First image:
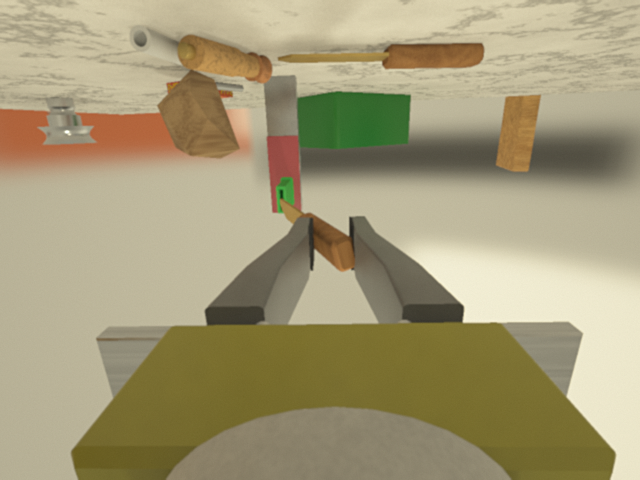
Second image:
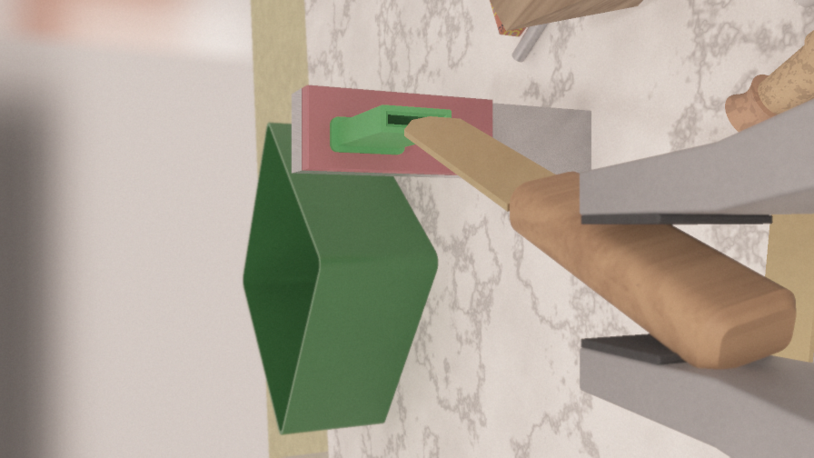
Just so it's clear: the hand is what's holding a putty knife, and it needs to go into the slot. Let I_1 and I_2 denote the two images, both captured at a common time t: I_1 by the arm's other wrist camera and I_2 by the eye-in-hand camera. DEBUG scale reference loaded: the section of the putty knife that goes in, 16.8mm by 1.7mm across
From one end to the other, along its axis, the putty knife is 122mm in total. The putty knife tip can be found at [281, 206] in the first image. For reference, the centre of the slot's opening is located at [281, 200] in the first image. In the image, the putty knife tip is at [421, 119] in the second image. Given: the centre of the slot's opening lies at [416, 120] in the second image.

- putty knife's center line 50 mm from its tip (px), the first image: [300, 221]
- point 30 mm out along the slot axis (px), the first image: [276, 208]
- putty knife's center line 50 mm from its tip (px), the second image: [509, 177]
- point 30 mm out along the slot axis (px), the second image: [465, 105]
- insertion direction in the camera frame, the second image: [-0.40, 0.00, 0.91]
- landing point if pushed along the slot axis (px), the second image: [406, 124]
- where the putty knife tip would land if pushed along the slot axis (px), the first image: [283, 204]
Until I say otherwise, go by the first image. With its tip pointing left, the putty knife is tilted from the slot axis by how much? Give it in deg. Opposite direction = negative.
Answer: +22
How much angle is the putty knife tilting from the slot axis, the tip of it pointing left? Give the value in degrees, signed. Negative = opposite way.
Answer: +22
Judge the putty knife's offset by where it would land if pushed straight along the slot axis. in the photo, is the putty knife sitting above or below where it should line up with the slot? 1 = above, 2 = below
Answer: 2
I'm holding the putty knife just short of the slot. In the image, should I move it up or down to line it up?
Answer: up
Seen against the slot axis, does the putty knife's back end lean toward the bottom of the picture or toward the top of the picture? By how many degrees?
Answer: up, 1 degree
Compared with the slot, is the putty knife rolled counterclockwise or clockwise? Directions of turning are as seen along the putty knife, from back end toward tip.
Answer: counterclockwise
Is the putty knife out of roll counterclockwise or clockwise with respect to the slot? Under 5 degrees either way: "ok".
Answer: counterclockwise
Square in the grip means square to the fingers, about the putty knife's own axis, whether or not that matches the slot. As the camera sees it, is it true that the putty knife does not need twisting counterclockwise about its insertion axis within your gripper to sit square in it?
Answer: Yes
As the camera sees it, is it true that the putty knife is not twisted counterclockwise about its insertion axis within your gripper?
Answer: No
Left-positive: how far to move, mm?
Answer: 1.4 mm
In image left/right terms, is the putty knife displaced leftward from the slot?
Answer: No
